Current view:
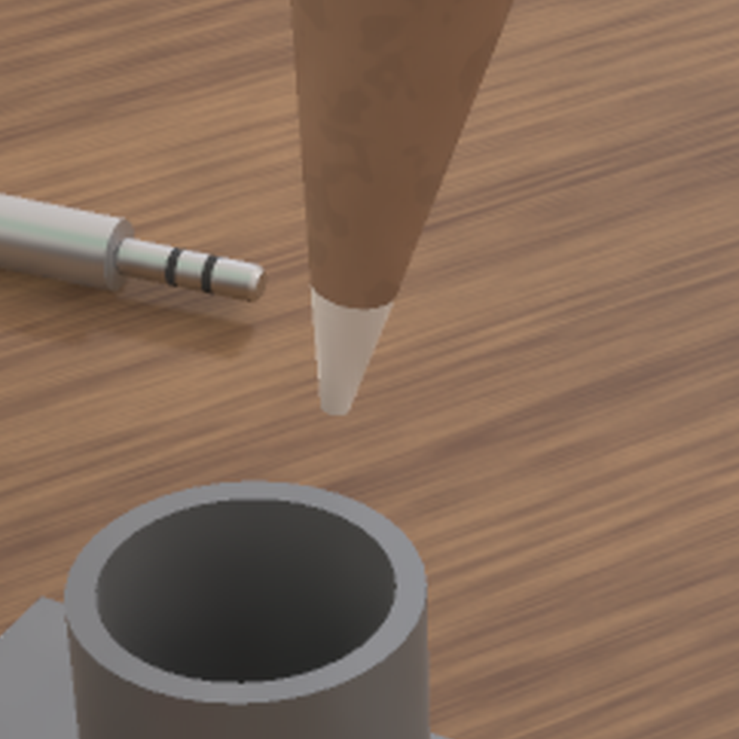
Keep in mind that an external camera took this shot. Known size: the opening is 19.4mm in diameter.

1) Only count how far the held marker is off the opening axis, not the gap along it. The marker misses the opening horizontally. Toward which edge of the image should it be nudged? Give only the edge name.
left

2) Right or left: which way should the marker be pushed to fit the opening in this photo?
It should be pushed to the left.

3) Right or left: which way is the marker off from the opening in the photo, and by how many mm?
Right, 6.1 mm

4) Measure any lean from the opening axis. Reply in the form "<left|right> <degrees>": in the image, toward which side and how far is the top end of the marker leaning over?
right 9

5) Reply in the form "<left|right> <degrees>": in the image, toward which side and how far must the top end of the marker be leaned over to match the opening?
left 9

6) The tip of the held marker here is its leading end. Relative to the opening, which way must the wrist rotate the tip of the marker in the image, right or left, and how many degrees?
Right, 9 degrees
